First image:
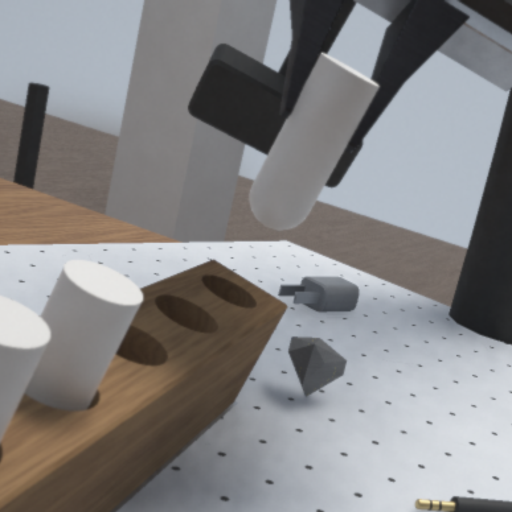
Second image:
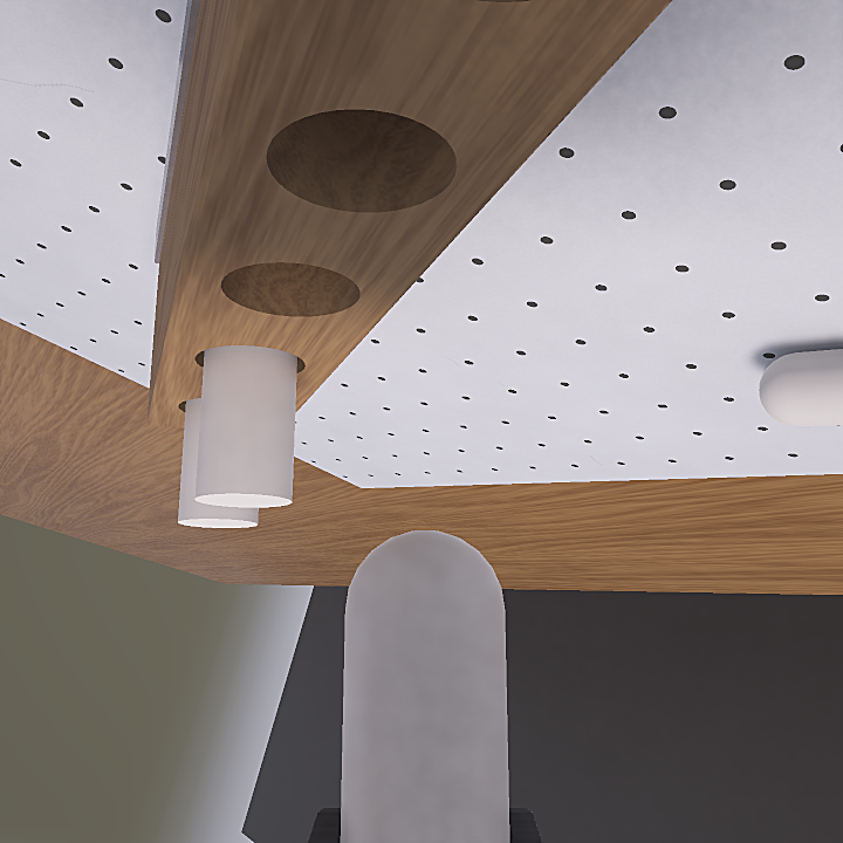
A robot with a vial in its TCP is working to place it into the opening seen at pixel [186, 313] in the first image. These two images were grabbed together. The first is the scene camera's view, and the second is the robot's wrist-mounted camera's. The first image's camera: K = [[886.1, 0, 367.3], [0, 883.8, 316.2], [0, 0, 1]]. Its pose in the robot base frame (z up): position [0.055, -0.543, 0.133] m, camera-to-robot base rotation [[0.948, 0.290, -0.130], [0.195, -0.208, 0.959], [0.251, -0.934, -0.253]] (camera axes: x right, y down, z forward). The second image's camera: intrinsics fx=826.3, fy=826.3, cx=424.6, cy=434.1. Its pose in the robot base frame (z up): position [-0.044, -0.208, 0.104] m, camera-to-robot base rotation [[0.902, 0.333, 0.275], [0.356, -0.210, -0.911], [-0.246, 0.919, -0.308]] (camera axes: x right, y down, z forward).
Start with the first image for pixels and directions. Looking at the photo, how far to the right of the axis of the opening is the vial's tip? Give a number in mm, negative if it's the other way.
+8.5

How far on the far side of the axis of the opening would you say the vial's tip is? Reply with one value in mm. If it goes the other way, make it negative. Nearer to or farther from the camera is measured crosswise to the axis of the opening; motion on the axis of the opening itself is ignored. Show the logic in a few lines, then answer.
The first image: tip at (266,224), opening at (186,313)
The second image: tip at (425,531), opening at (362,166)
Let g be the gap along the axis, d the offset away from the first image's camera, and s the offset to the right in the first image
s ≈ 8.5 mm
In the first image it looks 33.3 mm out along the axis: 0.93 g + 0.37 d - 0.01 s = 33.3
In the second image it looks 39.9 mm out along the axis: 0.86 g - 0.51 d + 0.02 s = 39.9
Solving: g = 40.0 mm, d = -10.4 mm
Final answer: -10.4
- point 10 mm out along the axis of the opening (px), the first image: (200,286)
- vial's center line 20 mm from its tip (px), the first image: (299,164)
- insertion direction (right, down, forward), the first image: [-0.49, 0.82, 0.28]
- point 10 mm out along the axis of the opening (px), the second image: (360,248)
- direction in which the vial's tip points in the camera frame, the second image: [0.00, -0.97, 0.22]
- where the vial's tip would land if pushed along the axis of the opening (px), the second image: (425,215)
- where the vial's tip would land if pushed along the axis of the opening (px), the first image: (205,337)

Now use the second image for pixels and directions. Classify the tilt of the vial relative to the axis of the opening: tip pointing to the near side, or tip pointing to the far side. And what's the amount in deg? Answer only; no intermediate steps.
0°
